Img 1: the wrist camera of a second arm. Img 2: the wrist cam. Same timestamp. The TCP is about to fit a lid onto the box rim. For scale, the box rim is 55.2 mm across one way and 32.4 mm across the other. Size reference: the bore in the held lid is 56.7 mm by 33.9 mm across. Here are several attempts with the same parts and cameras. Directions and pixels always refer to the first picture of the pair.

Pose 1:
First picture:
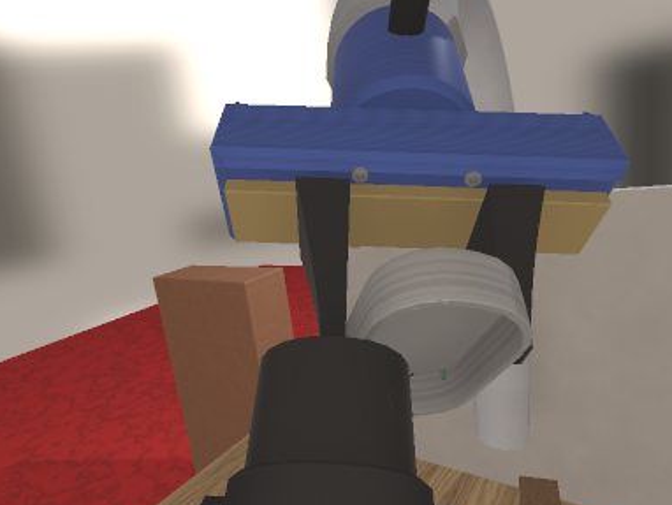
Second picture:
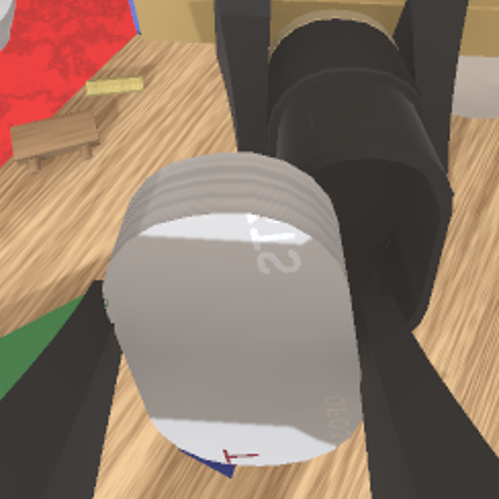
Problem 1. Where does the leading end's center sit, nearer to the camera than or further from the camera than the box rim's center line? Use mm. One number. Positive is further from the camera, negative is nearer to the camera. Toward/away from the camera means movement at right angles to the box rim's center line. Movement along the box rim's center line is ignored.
2.4
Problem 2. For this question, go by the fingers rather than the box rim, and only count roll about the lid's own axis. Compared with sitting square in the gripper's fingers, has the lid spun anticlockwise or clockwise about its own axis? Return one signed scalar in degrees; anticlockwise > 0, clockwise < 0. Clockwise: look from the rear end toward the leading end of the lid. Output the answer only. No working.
12
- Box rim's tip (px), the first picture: [333, 395]
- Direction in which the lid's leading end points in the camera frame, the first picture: [-0.05, 0.77, -0.64]

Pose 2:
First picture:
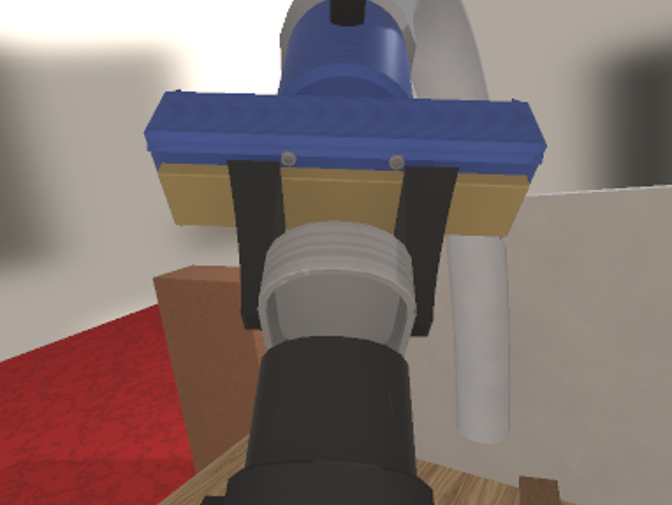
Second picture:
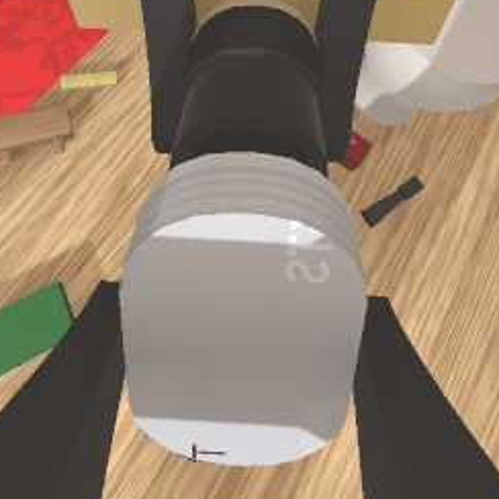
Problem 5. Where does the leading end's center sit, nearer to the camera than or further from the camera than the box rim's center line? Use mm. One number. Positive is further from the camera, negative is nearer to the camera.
0.0
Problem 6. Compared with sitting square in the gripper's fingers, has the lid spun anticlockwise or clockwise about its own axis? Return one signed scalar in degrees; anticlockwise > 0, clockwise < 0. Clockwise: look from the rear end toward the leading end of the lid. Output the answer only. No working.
0
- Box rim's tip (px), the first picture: [333, 395]
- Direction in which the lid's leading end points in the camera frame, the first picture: [-0.05, 0.77, -0.64]

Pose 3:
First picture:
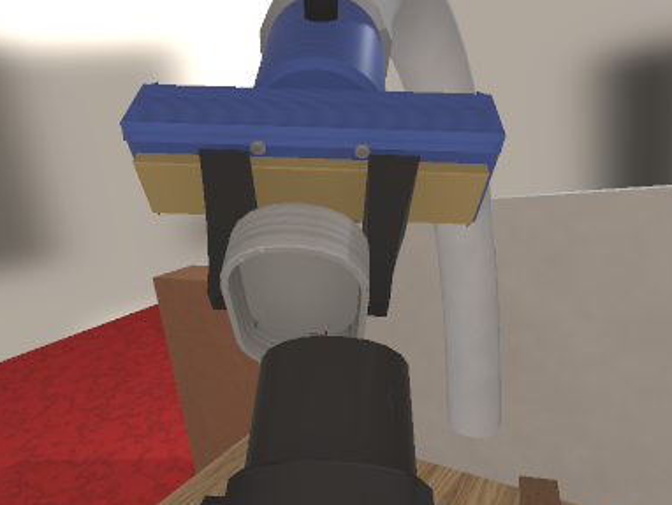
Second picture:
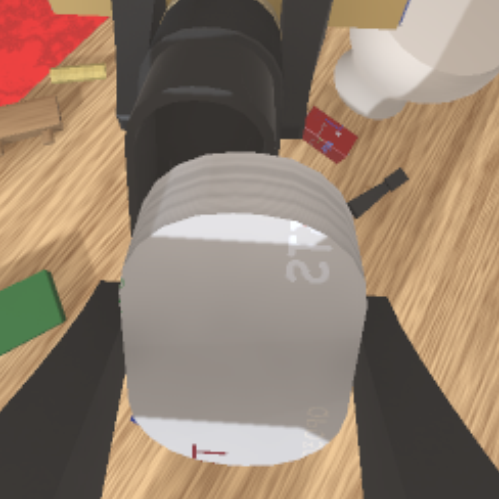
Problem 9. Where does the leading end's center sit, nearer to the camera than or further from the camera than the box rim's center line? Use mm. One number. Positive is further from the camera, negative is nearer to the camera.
2.1
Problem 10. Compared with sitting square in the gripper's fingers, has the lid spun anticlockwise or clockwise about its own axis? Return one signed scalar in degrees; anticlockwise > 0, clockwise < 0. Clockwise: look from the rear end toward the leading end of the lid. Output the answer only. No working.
0
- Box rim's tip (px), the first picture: [333, 395]
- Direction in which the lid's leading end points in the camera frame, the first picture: [-0.05, 0.77, -0.64]

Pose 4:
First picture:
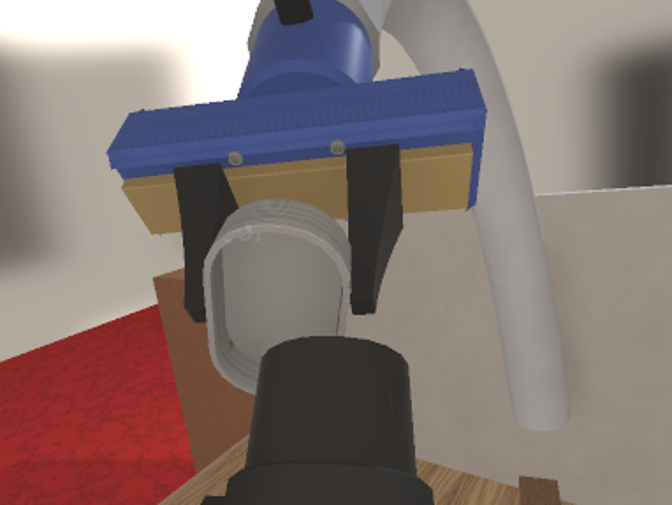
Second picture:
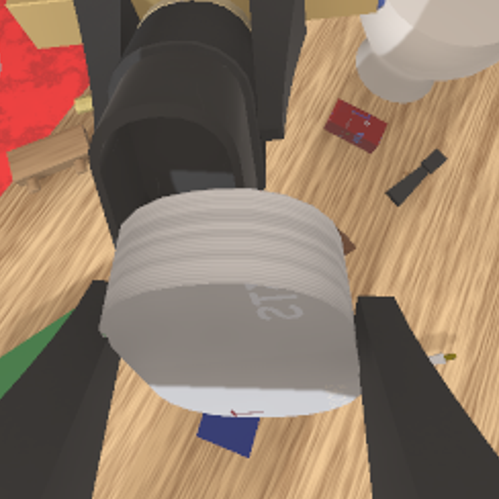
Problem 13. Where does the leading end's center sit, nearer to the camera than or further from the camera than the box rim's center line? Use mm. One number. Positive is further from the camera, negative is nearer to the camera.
1.6
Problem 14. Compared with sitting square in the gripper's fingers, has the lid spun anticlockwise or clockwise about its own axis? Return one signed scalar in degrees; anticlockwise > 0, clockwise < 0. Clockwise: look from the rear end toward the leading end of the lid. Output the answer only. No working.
13
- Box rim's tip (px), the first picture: [333, 395]
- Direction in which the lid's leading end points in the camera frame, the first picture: [-0.06, 0.55, -0.83]

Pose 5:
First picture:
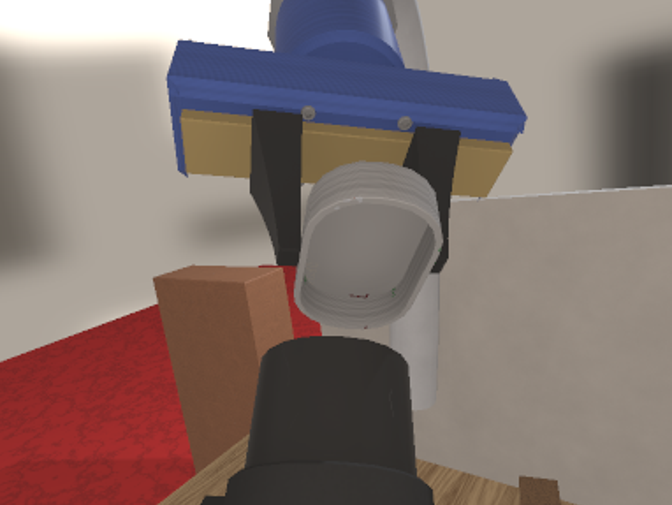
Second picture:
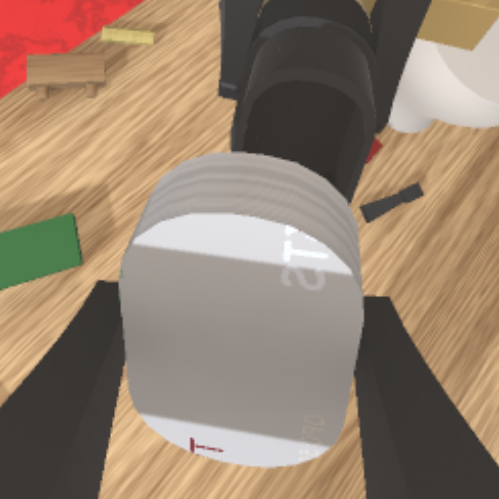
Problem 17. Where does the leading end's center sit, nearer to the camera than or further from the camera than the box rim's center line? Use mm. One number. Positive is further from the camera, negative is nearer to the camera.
0.4
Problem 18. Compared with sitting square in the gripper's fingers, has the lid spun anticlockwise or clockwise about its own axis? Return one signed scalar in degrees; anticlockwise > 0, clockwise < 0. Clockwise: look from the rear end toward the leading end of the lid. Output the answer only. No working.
0
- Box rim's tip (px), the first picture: [333, 395]
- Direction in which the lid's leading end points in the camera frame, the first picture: [-0.05, 0.77, -0.64]

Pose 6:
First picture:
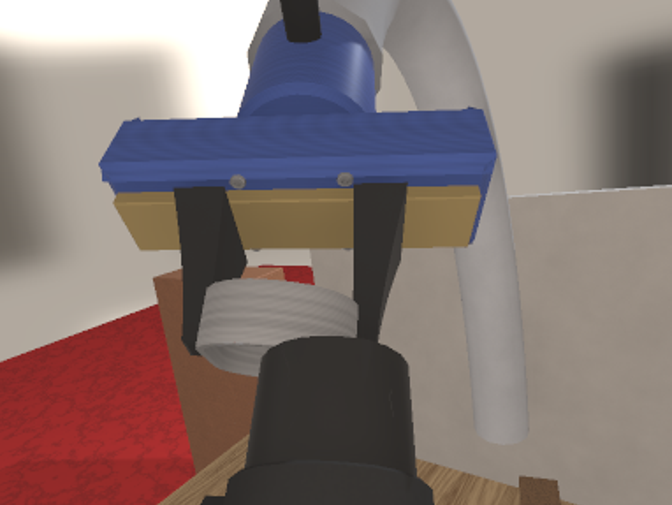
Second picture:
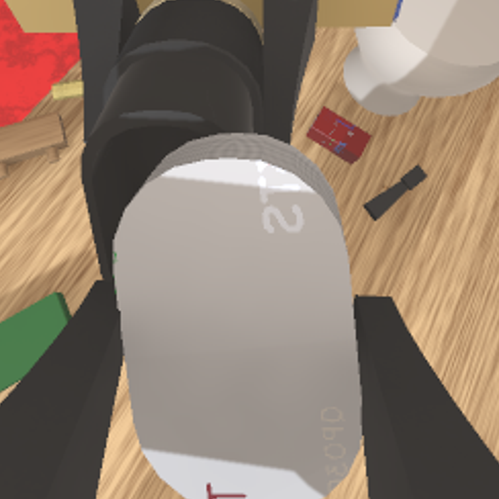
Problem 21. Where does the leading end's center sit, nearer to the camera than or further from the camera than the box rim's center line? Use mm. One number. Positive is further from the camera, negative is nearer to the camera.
7.0
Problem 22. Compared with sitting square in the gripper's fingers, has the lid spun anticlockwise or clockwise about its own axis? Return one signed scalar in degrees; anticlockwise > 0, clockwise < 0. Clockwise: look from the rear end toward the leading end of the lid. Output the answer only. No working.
9
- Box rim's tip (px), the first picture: [333, 395]
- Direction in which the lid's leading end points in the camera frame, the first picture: [-0.09, 0.93, -0.36]
